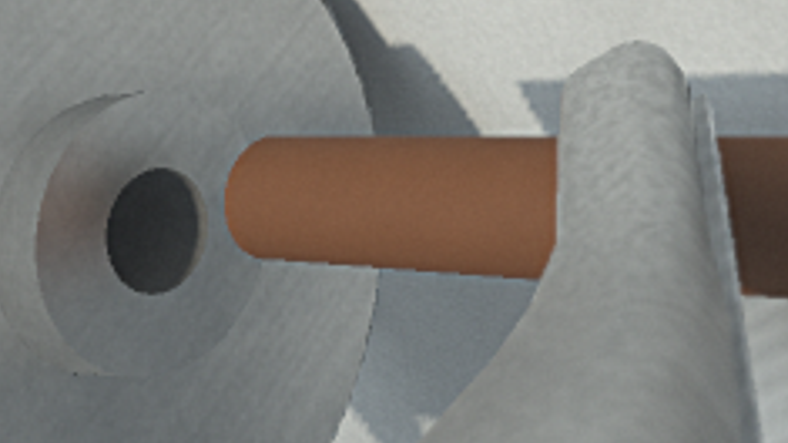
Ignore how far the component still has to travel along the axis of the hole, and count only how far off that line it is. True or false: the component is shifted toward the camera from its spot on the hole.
False
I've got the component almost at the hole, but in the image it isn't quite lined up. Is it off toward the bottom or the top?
top
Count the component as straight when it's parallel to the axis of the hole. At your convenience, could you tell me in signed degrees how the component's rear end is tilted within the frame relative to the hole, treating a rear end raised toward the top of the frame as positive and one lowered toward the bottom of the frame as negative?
-3°
